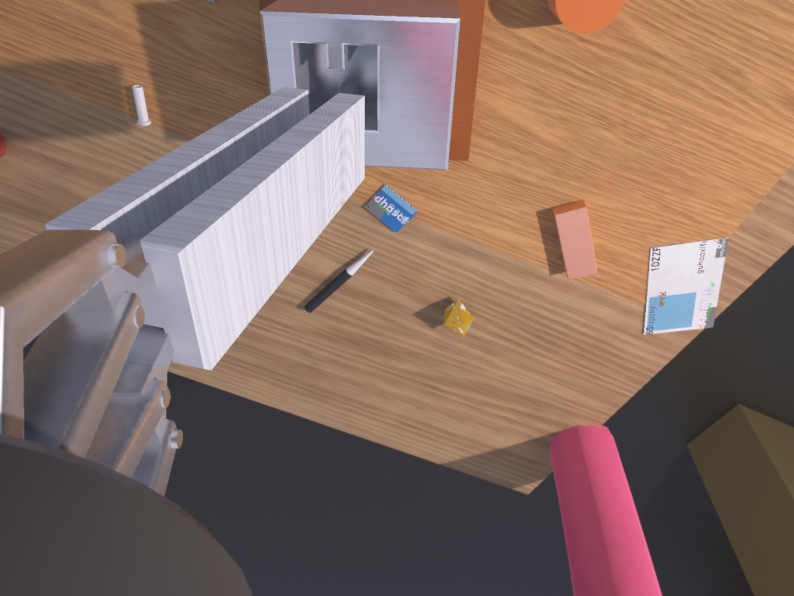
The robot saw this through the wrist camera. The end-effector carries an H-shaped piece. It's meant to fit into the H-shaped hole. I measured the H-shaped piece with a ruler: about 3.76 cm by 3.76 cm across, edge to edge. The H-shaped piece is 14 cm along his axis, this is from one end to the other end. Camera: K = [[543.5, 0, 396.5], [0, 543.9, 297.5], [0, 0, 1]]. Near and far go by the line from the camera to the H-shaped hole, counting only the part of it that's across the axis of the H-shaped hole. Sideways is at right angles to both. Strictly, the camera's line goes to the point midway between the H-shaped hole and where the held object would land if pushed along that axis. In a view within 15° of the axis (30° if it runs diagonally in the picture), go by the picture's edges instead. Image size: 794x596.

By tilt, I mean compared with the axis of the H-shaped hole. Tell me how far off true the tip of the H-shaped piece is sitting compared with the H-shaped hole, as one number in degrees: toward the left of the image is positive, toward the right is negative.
-10°
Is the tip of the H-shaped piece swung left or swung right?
It's swung right.
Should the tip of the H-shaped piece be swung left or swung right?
It should be swung left.
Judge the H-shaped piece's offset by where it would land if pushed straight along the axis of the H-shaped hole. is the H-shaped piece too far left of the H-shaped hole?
no
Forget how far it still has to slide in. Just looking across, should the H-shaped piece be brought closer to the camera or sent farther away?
closer
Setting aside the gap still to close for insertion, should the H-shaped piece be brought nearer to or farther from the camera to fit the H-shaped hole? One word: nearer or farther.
nearer
